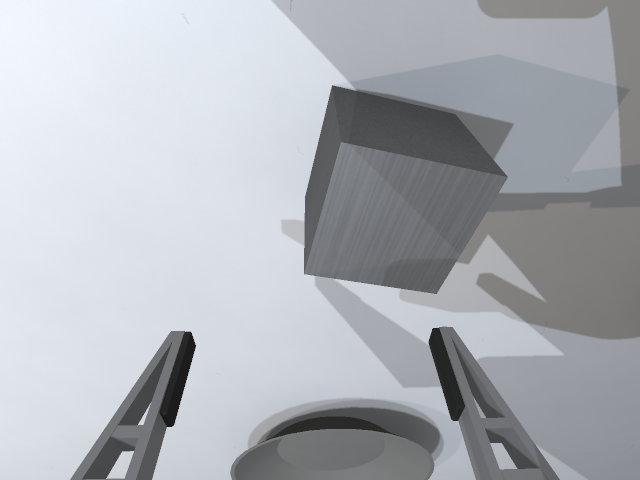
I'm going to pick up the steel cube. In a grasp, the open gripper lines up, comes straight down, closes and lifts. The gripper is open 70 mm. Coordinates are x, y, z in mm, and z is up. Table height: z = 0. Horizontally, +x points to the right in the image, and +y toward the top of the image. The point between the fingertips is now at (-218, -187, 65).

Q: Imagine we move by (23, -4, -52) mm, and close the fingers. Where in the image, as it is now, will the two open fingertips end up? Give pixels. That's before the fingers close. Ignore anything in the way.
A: (282, 236) and (451, 234)

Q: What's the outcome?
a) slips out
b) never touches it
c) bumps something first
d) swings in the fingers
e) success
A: a

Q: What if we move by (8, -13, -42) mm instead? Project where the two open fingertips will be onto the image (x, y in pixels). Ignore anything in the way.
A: (245, 272) and (417, 270)

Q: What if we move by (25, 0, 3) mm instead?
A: (279, 345) and (517, 341)

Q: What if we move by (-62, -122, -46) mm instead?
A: (150, 402) and (269, 400)

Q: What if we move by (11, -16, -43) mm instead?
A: (253, 274) and (423, 272)

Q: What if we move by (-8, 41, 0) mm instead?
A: (120, 226) and (428, 223)

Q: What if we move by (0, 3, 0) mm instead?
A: (192, 332) and (431, 328)
